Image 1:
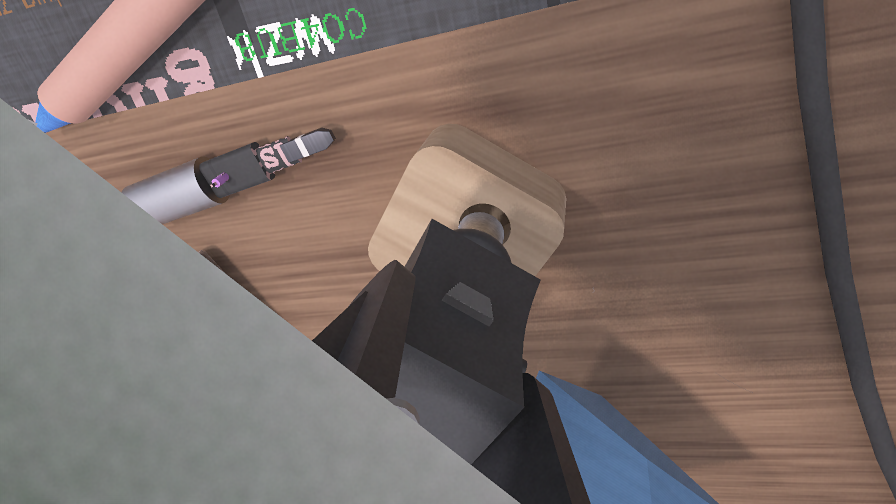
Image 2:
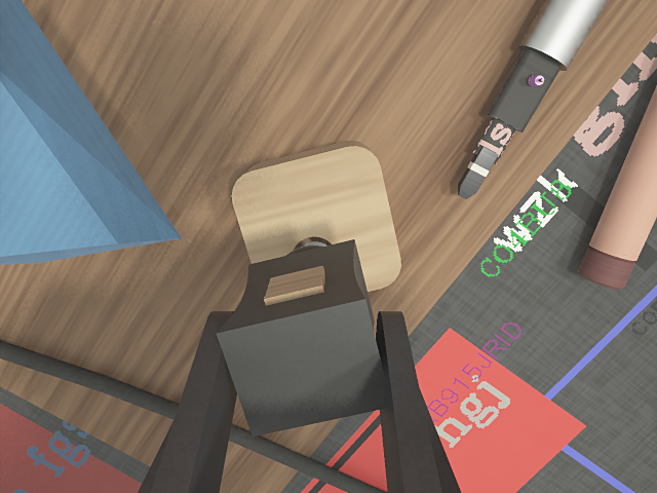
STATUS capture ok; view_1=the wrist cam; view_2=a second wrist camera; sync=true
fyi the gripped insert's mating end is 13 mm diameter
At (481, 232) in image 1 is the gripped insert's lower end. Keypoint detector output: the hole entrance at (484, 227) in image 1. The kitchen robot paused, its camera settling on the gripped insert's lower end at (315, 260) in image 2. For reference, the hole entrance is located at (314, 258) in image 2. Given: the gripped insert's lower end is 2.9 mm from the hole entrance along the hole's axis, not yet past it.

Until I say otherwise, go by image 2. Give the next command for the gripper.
It's lined up and straight, so guide it straight in.
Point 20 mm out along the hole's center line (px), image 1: (472, 264)
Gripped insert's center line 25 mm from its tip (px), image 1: (464, 281)
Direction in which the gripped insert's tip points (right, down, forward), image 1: [0.22, -0.50, 0.84]
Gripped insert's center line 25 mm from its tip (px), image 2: (312, 290)
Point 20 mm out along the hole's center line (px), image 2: (312, 281)
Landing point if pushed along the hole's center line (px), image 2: (315, 257)
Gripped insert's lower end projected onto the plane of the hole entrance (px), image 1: (483, 227)
